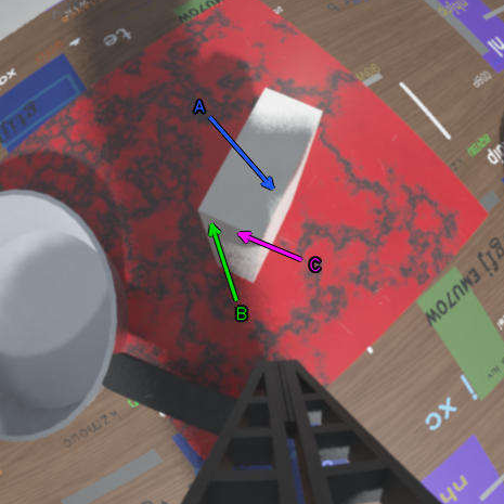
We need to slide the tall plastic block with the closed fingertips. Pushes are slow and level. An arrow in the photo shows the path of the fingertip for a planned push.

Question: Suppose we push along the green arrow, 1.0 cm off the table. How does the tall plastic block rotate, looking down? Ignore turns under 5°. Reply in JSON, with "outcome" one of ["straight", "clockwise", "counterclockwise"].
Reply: {"outcome": "clockwise"}
